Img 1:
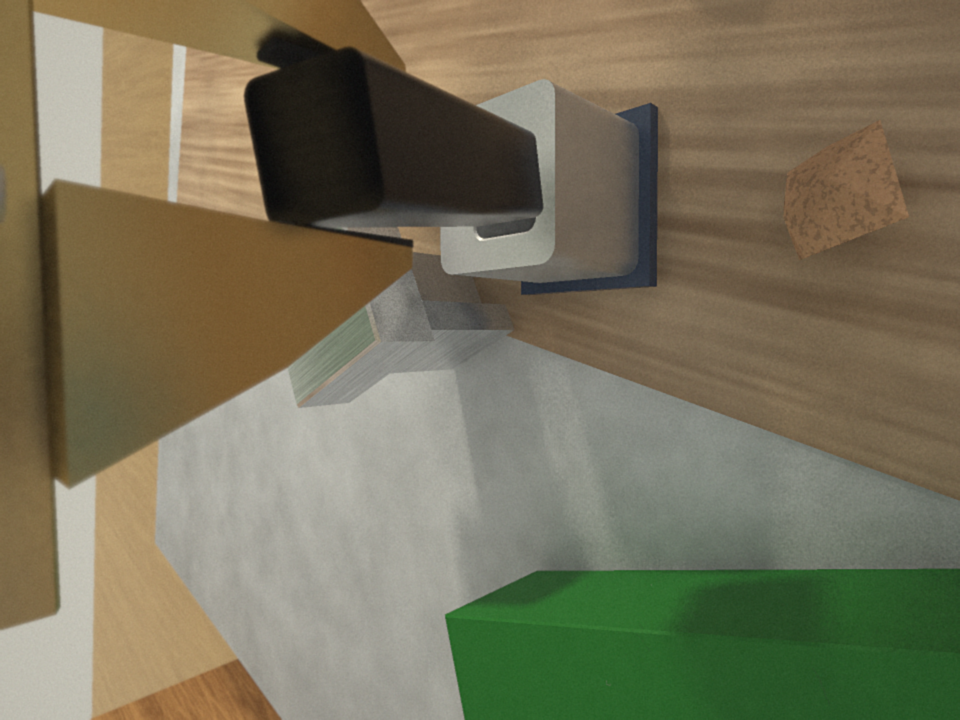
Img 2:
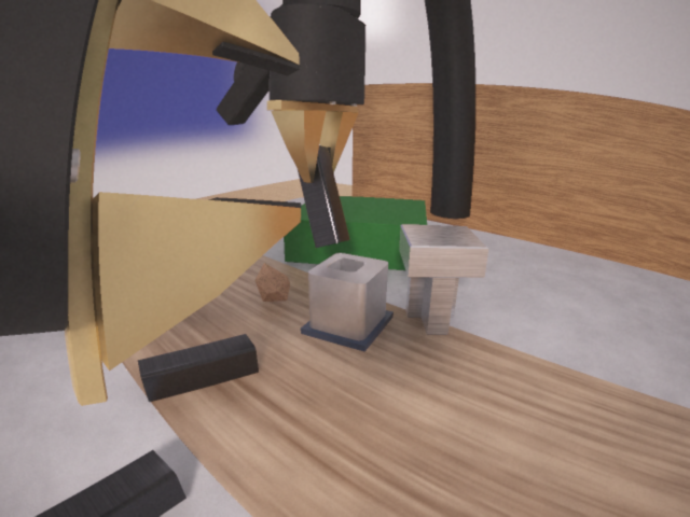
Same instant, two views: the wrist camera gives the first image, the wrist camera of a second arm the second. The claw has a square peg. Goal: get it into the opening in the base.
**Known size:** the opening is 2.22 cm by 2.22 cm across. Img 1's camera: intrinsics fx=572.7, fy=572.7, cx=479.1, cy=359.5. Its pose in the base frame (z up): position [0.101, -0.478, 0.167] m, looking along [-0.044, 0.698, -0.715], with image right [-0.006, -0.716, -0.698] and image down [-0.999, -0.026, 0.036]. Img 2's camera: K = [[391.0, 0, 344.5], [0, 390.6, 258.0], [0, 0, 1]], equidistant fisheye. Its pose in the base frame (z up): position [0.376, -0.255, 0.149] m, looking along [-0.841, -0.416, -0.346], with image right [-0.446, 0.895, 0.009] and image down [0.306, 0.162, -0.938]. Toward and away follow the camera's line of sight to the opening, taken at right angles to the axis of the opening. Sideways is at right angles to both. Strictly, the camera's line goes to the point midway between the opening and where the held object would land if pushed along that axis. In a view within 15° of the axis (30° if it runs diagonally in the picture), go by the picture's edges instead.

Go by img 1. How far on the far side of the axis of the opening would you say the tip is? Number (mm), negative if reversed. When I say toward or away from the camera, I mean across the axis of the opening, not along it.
-11
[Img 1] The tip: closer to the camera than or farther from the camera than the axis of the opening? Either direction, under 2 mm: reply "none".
closer
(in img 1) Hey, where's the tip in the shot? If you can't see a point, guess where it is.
[500, 180]
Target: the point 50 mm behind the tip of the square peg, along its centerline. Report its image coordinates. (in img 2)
[317, 177]
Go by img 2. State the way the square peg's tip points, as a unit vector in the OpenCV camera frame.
[0.23, 0.97, 0.03]
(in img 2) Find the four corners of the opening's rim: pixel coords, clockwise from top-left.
[325, 266], [339, 257], [366, 262], [353, 272]
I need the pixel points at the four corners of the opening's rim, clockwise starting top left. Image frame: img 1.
[474, 162], [534, 144], [534, 229], [474, 240]
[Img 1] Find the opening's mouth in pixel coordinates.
[503, 194]
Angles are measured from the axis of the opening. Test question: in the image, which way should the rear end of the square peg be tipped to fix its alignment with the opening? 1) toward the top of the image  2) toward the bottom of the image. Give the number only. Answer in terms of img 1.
1
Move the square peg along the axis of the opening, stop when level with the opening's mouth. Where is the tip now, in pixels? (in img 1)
[535, 189]
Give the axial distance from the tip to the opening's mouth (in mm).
14 mm
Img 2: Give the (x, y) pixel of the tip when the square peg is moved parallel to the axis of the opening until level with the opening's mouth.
[333, 261]
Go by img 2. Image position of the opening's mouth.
[346, 264]
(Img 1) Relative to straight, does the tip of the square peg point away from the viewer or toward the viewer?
away
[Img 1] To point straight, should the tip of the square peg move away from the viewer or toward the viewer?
toward
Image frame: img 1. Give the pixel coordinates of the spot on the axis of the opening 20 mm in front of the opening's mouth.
[450, 181]
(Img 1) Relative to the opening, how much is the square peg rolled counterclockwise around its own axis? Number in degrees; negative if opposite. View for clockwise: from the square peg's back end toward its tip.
2
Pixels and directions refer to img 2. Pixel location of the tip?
[333, 244]
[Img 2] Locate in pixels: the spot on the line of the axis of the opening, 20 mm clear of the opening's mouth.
[346, 238]
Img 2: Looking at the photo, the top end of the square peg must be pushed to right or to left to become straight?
right
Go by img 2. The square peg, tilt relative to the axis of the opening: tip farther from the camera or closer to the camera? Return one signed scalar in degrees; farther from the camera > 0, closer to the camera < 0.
-19
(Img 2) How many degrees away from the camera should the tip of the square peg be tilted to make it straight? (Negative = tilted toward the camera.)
19°
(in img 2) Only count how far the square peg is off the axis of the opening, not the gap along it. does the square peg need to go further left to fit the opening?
no
